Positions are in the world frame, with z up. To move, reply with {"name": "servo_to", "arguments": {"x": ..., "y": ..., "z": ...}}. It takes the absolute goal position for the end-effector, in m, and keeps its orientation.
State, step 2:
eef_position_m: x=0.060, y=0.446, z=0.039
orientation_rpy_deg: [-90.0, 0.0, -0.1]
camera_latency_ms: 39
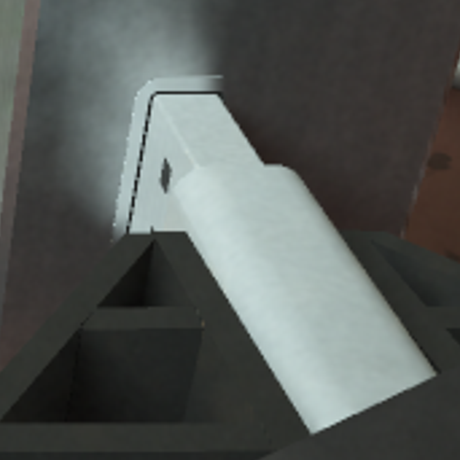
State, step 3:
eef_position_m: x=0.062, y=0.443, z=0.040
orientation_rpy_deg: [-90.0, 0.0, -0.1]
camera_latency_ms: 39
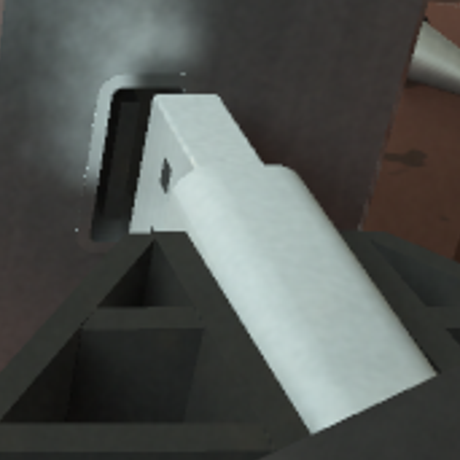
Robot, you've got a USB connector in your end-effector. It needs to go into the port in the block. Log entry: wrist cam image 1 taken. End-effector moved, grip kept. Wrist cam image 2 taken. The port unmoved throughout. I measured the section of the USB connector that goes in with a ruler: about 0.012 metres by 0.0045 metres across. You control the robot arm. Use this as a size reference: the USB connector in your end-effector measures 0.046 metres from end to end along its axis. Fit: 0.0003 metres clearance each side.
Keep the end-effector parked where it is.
{"name": "servo_to", "arguments": {"x": 0.062, "y": 0.443, "z": 0.040}}
